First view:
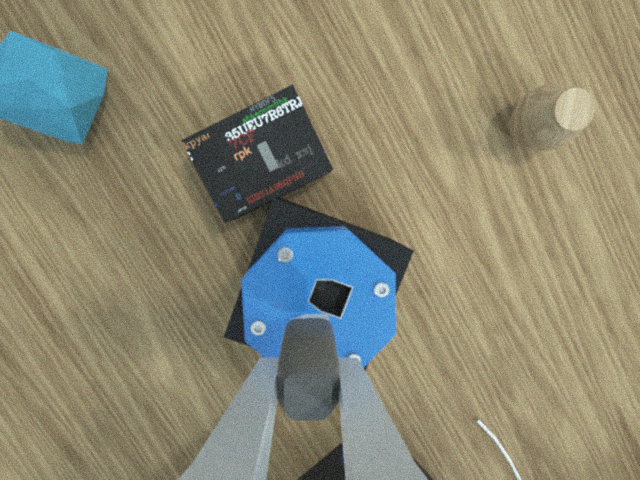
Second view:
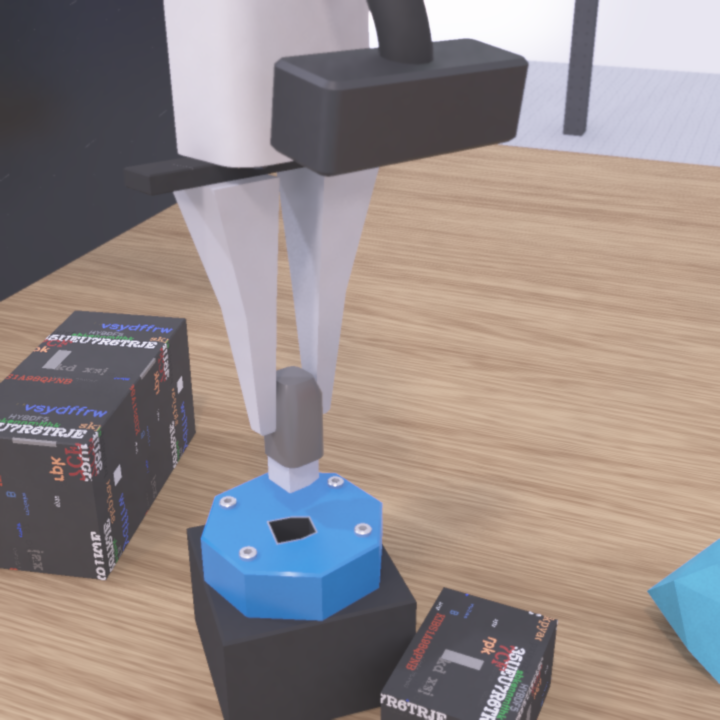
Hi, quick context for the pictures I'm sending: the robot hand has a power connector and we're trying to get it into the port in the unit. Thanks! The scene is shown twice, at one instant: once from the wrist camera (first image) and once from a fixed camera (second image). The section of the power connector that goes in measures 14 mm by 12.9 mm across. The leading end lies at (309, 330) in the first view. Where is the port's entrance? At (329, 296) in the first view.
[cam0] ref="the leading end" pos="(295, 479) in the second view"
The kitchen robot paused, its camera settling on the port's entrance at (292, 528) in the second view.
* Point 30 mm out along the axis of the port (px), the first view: (335, 323)
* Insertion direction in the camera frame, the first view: [-0.03, -0.11, 0.99]
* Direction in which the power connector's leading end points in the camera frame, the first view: [-0.01, -0.15, 0.99]
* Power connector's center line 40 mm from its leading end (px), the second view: (291, 378)
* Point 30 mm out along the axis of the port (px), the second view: (290, 455)
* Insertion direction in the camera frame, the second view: [0.00, 0.89, 0.45]
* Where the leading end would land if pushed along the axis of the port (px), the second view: (296, 508)
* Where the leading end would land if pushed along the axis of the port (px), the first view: (309, 319)
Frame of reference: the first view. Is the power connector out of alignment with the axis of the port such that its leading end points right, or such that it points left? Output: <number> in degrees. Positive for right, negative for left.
1
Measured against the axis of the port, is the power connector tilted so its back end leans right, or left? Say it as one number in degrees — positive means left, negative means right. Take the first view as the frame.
1
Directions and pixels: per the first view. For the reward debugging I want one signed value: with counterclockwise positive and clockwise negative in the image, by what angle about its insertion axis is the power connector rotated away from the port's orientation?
20°
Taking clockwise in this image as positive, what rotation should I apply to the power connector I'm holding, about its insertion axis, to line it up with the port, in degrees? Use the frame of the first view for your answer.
+20°
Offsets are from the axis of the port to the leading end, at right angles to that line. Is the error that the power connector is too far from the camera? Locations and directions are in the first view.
Yes
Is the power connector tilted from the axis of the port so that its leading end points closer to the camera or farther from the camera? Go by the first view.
Closer
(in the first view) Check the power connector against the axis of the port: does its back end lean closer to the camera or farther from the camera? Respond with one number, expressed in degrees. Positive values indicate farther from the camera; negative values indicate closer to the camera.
2
